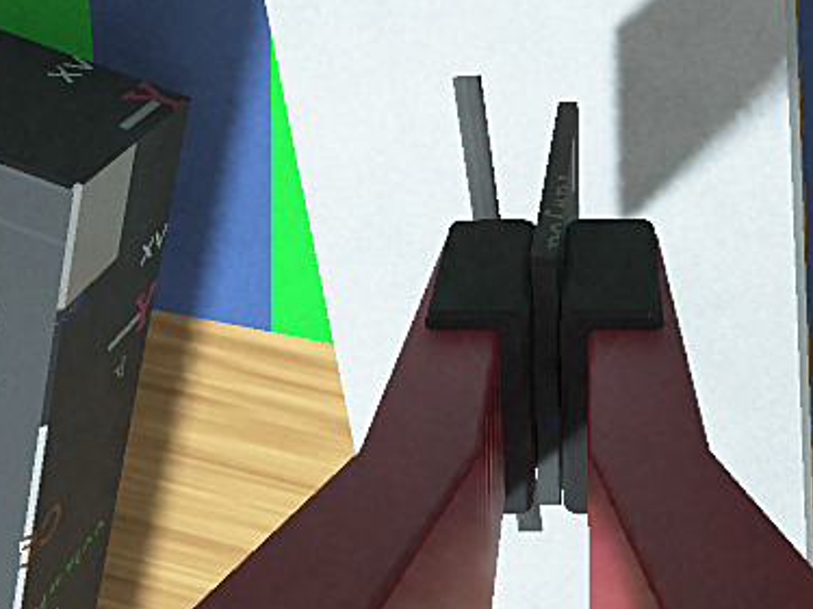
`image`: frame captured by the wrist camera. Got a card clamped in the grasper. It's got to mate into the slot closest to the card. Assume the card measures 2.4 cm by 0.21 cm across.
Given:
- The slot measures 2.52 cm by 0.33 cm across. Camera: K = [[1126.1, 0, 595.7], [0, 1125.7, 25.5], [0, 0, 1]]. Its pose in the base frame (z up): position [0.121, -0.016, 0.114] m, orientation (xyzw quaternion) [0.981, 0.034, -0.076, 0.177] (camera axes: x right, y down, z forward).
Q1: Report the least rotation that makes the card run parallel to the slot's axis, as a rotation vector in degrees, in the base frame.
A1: [2, -2, 0]

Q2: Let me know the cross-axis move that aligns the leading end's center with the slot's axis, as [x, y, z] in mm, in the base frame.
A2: [-11.0, -1.5, 1.0]

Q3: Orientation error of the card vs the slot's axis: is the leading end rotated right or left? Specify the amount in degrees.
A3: left, 2°

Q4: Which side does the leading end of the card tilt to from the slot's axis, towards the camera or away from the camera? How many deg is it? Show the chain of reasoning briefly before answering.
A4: Leading end at (569, 204)
30 mm back along its center line: (548, 372)
If it were straight, that would be at (534, 379)
The difference has a component of 10.3 px towards the camera
At about 9.97 px/mm, that's 10.3 / 9.97 = 1.0 mm
Its back end leans asin(1.0 / 30) = 2° that way, so its leading end points away from the camera
=> away, 2°

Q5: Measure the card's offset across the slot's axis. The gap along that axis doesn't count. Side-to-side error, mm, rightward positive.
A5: 10.4 mm

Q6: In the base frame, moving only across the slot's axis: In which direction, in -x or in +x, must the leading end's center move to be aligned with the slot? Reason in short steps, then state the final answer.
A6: Move right ≈ -10.4 mm, along [0.97, -0.23, -0.08]
Move away from the camera ≈ 4.0 mm, along [-0.22, -0.97, 0.03]
x: -10.4 × 0.97 + 4.0 × -0.22 = -11.0 mm
=> -x

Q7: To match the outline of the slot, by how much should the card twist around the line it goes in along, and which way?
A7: Anticlockwise, 5°.

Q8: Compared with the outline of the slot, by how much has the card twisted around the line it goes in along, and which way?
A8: Clockwise, 5°.

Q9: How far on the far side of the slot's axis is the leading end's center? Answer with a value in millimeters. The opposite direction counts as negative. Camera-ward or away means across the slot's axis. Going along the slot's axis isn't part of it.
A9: -4.0

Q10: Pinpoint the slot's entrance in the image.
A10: (480, 176)

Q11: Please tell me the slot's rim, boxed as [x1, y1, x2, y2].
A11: [451, 74, 507, 271]

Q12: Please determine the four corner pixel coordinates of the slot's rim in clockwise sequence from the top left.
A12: (451, 76), (481, 74), (507, 270), (480, 271)

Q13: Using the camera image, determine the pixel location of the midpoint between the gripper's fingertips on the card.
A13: (553, 310)

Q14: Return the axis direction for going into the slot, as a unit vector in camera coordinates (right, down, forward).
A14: [0.08, -0.34, 0.94]

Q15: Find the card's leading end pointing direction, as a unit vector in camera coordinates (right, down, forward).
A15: [0.04, -0.32, 0.95]

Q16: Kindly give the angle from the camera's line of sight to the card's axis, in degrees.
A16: 28°

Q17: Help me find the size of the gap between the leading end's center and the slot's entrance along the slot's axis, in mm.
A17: 7.7 mm

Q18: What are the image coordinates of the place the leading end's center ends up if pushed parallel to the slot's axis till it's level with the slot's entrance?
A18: (576, 171)

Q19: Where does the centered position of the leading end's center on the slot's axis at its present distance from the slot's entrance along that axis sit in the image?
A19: (468, 209)
